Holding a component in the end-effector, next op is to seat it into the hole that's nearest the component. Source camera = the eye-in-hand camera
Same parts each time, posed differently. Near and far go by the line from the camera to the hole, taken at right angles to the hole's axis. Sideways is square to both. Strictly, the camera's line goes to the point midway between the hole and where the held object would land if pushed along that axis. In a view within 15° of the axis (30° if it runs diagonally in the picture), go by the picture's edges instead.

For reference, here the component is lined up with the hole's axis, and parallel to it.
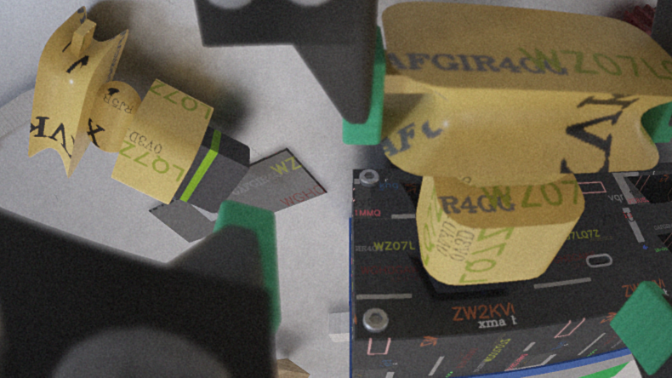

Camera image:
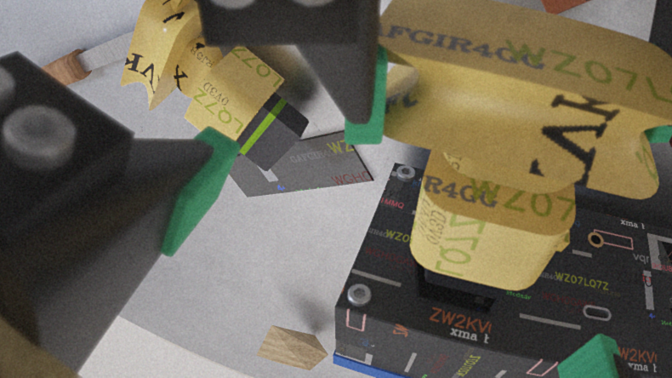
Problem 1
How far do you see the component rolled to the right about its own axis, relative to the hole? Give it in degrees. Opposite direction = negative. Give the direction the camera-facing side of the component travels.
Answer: 0.0

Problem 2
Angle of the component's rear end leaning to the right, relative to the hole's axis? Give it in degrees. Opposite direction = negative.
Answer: -0.2

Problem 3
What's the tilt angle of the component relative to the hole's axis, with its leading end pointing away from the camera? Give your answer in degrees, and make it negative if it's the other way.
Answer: 0.3

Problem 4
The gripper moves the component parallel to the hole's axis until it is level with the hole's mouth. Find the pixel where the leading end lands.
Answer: (459, 283)

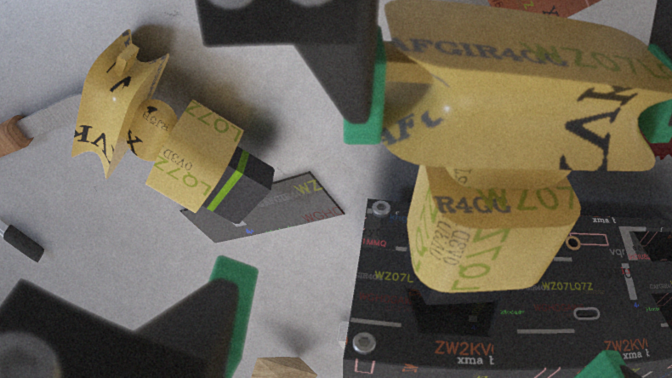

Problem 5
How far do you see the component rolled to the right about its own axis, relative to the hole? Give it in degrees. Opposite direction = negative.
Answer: 8.2

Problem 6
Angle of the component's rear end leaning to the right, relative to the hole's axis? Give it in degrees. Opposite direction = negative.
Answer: 0.6

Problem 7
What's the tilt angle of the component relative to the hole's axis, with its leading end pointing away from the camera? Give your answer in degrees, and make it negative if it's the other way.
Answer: -5.4

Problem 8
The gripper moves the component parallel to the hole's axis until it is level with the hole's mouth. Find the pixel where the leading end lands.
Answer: (445, 309)

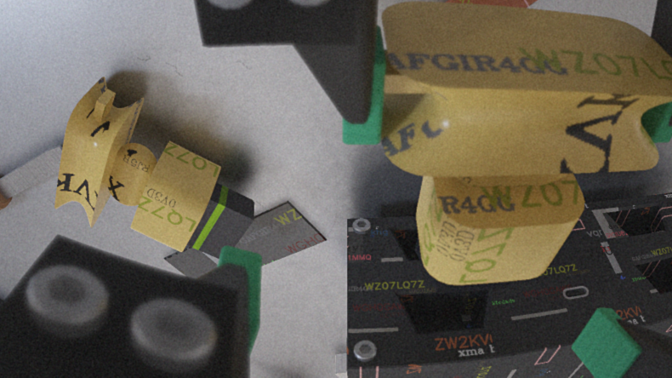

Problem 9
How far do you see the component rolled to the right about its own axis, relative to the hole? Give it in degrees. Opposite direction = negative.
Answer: 0.0

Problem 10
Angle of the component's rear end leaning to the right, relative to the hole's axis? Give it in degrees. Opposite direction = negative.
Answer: 4.7

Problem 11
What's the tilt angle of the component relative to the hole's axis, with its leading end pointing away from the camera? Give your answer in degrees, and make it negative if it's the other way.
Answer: 5.0

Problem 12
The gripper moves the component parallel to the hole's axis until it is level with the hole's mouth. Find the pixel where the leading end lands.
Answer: (456, 307)
